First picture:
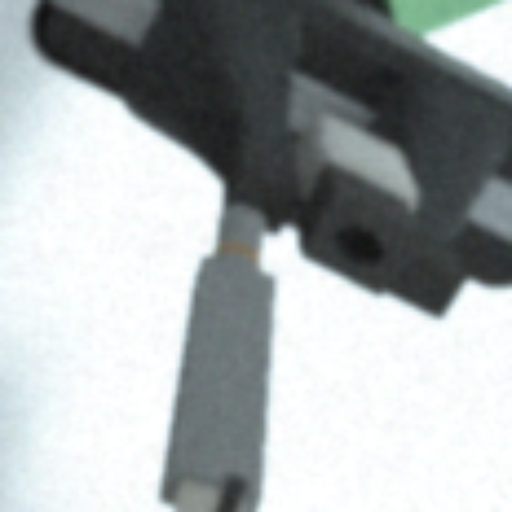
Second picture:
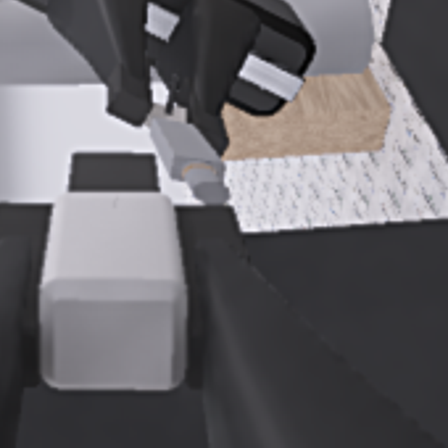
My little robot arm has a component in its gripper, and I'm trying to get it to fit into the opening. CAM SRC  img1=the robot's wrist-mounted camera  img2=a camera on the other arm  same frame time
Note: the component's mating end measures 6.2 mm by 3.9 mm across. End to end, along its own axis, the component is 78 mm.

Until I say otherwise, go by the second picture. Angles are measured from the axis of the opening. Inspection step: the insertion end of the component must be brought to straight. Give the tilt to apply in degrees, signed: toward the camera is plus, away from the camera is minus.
-11°

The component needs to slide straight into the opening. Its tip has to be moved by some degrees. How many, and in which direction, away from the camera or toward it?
11 degrees, away from the camera.

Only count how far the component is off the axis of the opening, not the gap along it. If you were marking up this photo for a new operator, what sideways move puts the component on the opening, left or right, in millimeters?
Left, 14.8 mm

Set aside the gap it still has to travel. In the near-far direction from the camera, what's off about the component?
It's too far from the camera.

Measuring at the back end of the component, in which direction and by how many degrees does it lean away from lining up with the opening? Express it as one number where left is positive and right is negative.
+4°
